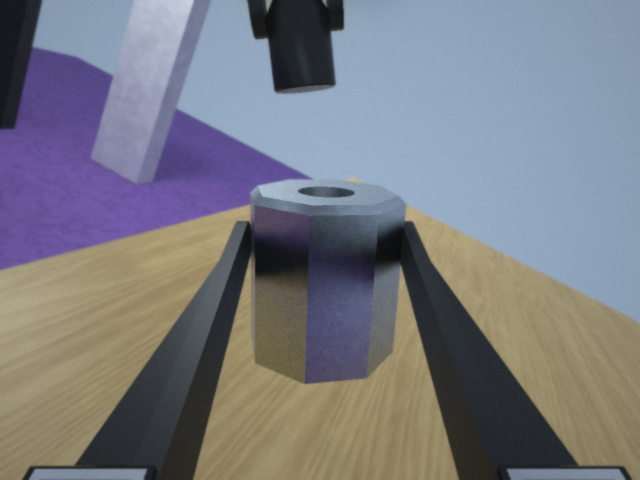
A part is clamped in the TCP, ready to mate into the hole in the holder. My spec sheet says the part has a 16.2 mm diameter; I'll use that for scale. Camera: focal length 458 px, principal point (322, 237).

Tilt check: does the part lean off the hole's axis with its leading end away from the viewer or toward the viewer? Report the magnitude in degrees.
Toward, 4°
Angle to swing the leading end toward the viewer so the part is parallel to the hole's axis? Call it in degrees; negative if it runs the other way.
-4
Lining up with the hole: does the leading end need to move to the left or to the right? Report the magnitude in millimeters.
Right, 6.7 mm
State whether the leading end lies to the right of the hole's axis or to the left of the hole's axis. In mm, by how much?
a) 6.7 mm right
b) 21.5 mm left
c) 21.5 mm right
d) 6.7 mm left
d
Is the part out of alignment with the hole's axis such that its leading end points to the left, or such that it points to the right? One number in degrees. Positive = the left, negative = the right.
-8
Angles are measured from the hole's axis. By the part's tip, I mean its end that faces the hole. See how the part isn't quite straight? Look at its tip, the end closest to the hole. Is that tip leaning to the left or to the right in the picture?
Right
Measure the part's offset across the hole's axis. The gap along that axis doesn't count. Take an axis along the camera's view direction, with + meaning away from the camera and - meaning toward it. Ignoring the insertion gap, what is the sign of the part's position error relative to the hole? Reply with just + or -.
-
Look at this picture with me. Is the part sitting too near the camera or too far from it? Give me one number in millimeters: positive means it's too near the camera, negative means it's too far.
+5.8 mm
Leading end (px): (305, 89)
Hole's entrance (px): (326, 191)
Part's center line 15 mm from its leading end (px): (298, 28)
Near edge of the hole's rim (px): (326, 197)
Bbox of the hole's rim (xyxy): [297, 186, 355, 197]
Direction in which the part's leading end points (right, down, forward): [0.11, 0.97, 0.22]
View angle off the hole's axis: 79°
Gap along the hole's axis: 27.8 mm
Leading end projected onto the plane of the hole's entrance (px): (302, 194)
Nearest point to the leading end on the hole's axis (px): (330, 91)
